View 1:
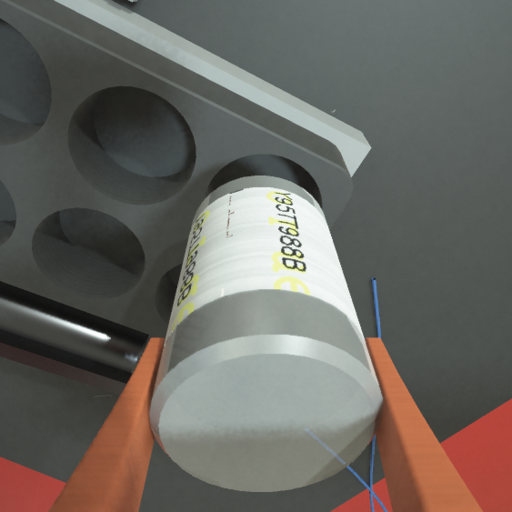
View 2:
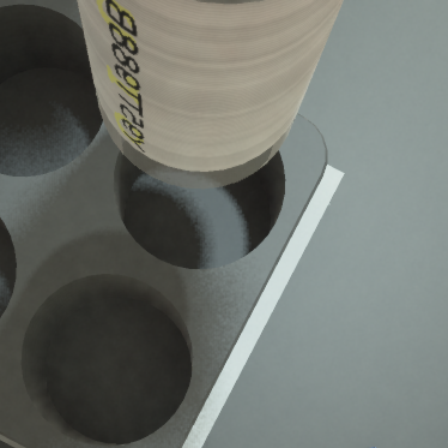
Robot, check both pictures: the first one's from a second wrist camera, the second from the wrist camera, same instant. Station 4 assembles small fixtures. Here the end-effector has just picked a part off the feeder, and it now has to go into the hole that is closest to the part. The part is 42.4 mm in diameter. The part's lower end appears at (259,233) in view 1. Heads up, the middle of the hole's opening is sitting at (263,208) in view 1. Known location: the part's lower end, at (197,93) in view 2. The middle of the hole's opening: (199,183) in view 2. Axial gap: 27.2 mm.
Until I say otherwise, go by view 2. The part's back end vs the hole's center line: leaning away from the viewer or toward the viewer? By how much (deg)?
0°
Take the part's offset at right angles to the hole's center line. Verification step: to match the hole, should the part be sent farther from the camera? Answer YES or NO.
NO
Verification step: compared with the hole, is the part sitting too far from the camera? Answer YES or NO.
YES
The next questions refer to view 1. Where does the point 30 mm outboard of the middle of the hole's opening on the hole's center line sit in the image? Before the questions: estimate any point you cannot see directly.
(262,255)
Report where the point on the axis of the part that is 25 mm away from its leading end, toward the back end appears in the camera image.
(261,285)
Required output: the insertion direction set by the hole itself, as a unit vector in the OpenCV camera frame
[0.00, -0.45, 0.90]
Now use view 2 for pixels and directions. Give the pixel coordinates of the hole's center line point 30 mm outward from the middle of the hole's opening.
(203,117)
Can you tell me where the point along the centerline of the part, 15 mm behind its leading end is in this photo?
(202,43)
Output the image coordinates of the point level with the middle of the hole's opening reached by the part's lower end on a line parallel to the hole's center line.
(195,157)
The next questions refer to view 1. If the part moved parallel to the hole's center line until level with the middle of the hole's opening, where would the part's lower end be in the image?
(260,193)
